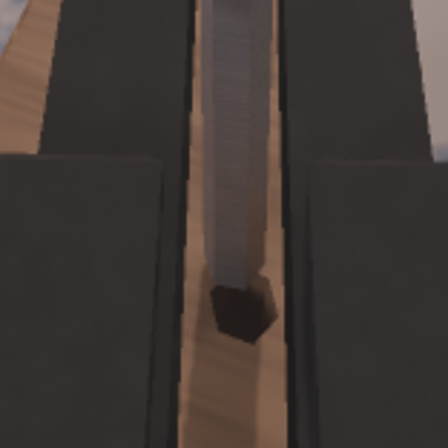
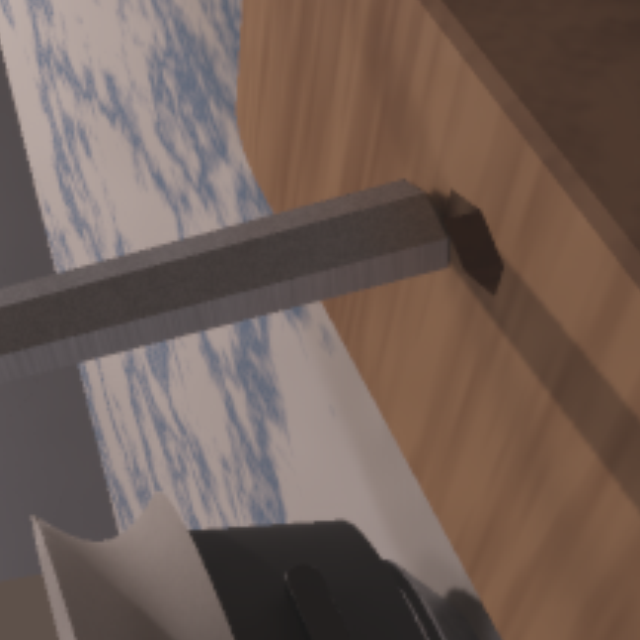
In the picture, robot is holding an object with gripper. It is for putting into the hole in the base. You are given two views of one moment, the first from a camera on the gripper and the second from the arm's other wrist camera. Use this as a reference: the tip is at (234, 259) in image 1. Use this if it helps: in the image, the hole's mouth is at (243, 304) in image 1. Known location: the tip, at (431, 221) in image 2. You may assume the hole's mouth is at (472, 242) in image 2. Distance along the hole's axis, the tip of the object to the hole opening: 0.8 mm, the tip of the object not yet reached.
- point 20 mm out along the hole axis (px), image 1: (261, 208)
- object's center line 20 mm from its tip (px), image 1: (235, 159)
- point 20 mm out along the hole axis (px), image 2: (213, 295)
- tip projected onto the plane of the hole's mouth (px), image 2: (441, 218)
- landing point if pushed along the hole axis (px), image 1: (233, 263)
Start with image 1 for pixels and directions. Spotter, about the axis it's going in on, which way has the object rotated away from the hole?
Counterclockwise
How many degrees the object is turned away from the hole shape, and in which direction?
6.6° counterclockwise
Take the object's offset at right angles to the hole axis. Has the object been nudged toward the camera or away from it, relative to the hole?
Away from it
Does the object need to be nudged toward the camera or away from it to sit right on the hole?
Toward it
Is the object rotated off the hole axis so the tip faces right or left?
right
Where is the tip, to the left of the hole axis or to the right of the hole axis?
left
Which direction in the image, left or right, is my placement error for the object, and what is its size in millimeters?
Left, 2.0 mm
